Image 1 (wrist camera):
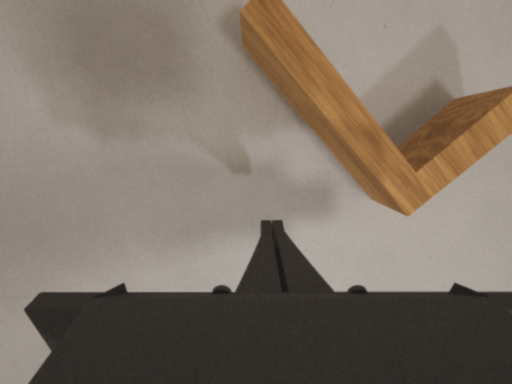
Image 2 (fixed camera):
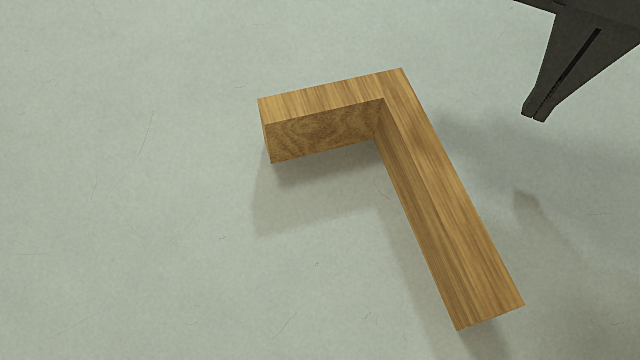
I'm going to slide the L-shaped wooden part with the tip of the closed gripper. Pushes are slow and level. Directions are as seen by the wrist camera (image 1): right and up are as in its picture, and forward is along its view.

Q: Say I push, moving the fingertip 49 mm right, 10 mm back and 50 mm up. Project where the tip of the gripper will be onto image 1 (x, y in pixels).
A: [385, 116]

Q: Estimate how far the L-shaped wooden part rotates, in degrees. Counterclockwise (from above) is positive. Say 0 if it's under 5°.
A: 0

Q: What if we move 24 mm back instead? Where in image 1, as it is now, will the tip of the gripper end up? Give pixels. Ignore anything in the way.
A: [275, 237]

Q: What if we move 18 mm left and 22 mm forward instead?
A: [237, 221]
